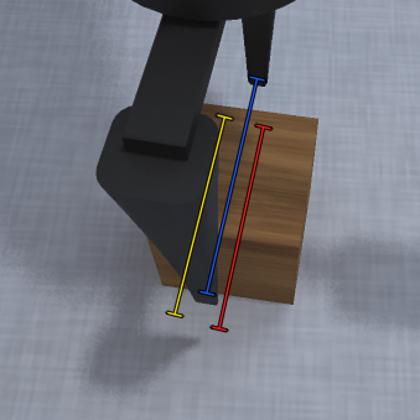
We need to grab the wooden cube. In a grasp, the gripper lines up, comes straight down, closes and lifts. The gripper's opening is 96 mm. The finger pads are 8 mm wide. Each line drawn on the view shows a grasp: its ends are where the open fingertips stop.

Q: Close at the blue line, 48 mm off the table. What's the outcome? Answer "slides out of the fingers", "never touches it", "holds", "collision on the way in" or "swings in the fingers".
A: holds
